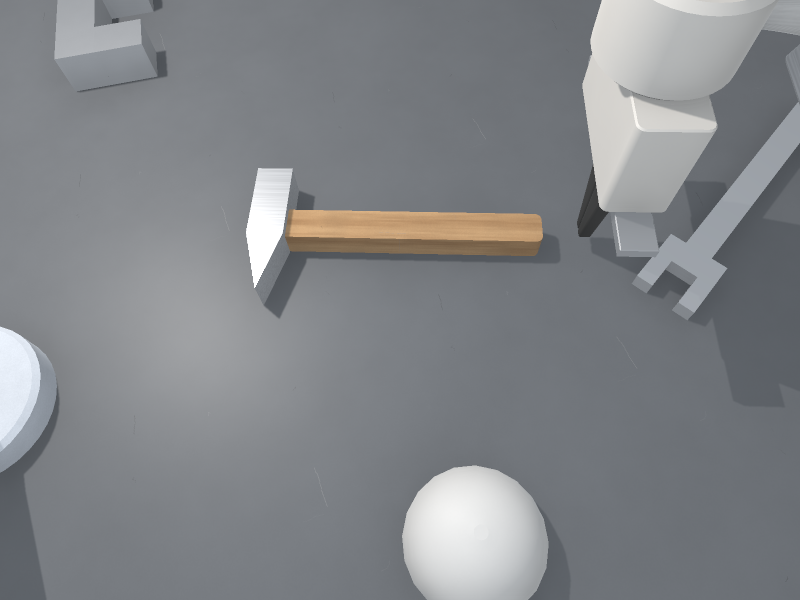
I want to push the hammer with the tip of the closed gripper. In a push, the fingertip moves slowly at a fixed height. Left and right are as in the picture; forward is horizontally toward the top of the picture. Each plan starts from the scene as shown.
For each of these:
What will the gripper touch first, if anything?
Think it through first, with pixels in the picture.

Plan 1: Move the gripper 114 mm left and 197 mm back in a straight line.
Path of the gripper's tip: (583, 229) to (405, 570)
Height above the table: 12 mm to 12 mm
After 165 mm, a finger hits the dome at (469, 468).
Answer: The dome

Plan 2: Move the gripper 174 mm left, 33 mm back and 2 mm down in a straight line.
Path of the gripper's tip: (583, 229) to (307, 279)
Height above the table: 12 mm to 11 mm
After 24 mm, a finger hits the hammer at (542, 229).
Answer: The hammer
